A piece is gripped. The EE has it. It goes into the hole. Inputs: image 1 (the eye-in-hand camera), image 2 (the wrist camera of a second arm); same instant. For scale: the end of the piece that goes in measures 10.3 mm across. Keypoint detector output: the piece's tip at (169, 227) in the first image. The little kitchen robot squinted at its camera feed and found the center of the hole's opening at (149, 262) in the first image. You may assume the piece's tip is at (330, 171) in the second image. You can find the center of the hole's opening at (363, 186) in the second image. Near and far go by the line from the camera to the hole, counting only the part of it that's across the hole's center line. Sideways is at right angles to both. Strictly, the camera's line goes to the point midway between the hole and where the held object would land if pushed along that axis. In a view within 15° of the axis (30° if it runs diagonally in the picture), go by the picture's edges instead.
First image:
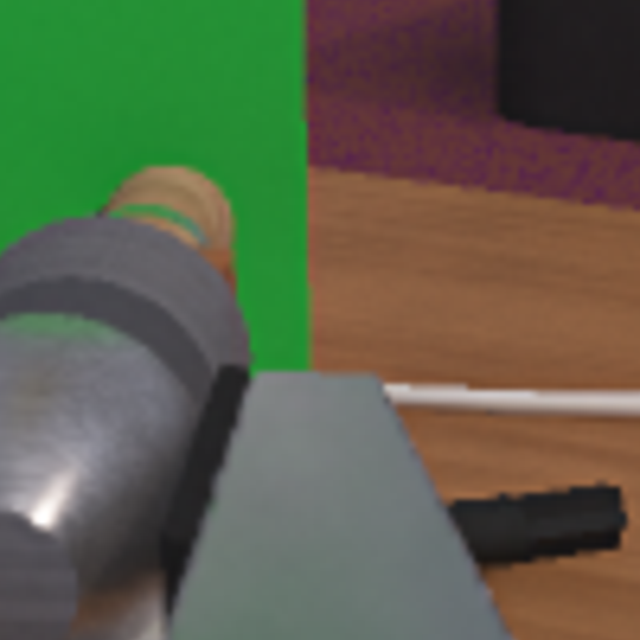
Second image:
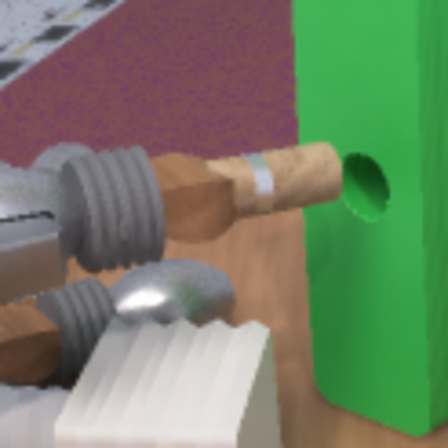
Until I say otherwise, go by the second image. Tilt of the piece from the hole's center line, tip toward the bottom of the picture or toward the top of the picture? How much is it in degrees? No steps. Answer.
down, 9.8 degrees

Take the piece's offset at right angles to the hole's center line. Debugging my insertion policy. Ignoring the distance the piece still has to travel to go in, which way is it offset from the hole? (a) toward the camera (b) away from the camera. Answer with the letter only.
a

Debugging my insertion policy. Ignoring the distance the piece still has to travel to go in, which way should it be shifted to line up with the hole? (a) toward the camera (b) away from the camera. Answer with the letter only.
b

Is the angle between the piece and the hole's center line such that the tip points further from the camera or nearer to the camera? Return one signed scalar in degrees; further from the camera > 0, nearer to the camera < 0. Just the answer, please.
-17.7

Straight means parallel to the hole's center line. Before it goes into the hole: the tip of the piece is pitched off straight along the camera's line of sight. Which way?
Toward the lens

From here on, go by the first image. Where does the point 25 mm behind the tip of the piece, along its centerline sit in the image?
(124, 318)

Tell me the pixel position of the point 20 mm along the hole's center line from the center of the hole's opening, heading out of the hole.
(206, 332)

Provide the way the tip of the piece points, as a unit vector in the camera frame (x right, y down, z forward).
[-0.01, -0.32, 0.95]

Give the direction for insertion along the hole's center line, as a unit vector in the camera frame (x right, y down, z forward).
[-0.36, -0.31, 0.88]

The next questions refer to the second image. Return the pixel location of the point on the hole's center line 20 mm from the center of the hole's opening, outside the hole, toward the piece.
(281, 219)

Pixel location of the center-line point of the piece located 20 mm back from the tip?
(222, 190)

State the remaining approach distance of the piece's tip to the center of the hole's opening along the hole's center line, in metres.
0.0080 m

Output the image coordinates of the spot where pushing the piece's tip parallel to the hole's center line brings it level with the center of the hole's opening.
(362, 159)

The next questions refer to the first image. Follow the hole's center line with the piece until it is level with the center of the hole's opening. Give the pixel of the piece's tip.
(148, 202)

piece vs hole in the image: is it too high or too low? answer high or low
high
